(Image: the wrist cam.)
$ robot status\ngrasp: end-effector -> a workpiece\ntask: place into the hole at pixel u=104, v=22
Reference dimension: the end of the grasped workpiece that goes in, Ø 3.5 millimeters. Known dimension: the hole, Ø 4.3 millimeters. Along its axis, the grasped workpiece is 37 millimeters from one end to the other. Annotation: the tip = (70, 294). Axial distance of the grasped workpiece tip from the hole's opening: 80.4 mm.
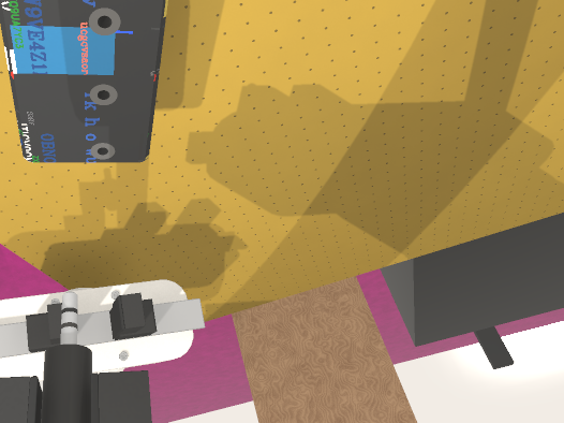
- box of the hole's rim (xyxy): [97, 15, 111, 28]
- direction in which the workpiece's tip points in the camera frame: [-0.07, -0.77, 0.63]
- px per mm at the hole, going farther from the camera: 3.0
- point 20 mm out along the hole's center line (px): (106, 66)

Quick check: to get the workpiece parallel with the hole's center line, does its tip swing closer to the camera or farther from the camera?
closer
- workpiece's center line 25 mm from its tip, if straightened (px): (67, 410)
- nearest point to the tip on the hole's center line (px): (112, 260)
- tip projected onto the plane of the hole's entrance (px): (75, 62)

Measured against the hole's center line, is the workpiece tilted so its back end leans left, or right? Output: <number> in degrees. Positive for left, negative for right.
0
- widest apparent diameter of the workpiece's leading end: 11 px
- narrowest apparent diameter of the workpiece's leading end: 5 px

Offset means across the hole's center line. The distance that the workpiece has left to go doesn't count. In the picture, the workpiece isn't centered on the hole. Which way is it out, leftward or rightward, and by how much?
Leftward, 9.0 mm

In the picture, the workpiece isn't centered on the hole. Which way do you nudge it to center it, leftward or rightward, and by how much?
Rightward, 9.0 mm
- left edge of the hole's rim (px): (97, 21)

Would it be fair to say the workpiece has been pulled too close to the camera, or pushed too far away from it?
pushed

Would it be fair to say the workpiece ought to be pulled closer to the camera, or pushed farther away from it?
pulled
